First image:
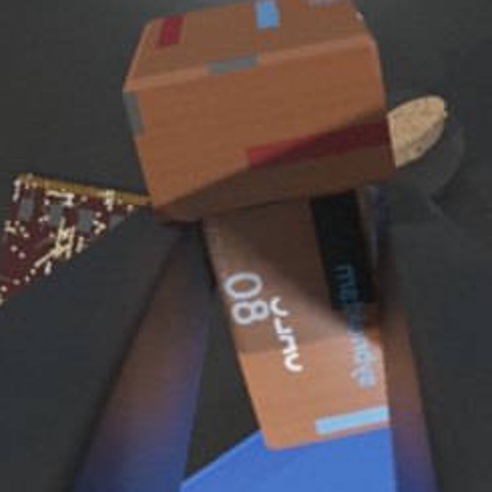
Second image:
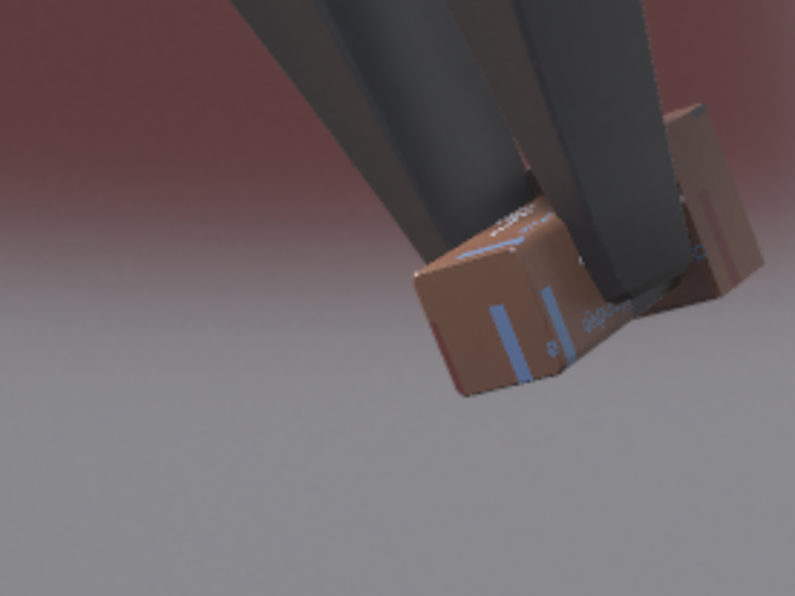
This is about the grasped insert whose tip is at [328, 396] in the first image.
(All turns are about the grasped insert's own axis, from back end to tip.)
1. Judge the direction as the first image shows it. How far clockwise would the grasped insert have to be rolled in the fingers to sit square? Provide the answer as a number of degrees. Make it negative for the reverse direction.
6.5
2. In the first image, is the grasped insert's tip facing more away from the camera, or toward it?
Away
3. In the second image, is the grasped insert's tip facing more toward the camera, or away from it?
Toward
